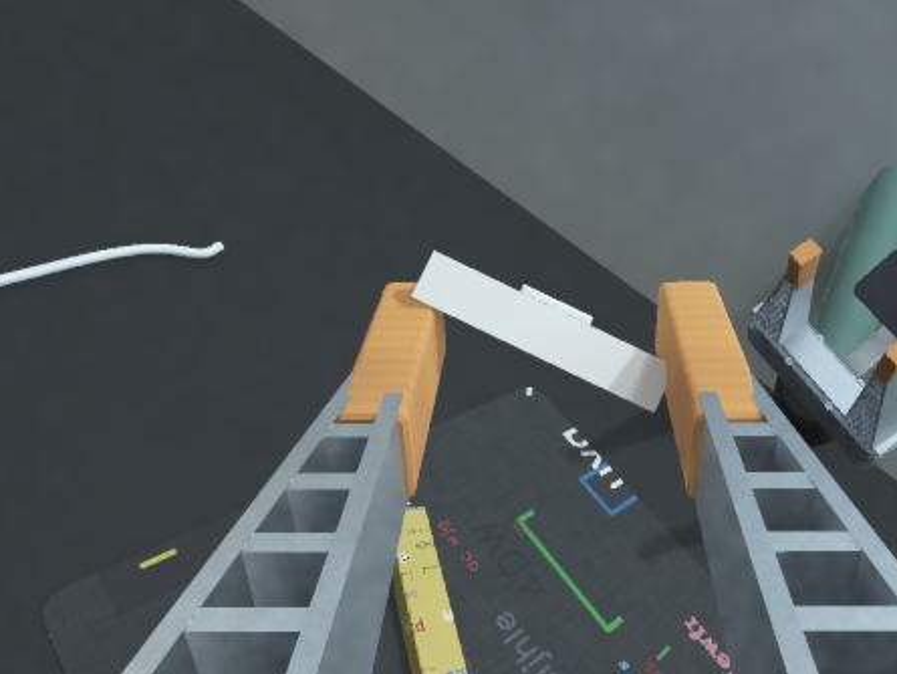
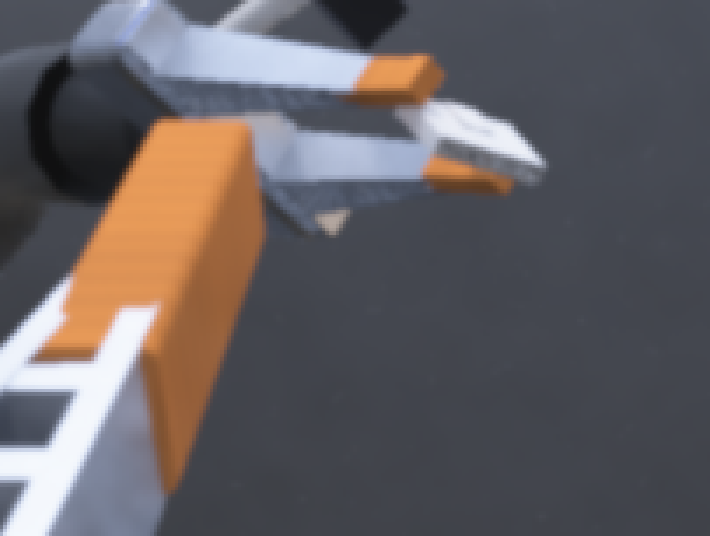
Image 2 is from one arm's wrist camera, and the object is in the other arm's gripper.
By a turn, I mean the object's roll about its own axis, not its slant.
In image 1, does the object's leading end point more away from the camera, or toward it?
away
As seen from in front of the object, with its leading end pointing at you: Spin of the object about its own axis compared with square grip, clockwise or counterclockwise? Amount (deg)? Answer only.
counterclockwise, 26°
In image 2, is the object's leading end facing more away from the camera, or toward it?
toward
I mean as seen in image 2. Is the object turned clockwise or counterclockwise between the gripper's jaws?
counterclockwise
